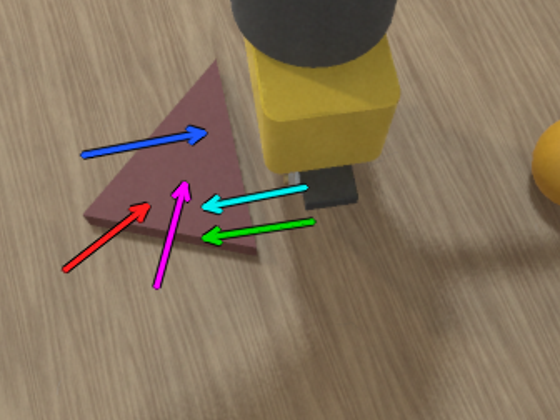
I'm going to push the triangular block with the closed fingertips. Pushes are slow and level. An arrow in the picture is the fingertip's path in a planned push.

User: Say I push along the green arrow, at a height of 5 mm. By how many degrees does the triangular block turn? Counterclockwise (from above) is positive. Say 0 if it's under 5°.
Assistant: -31
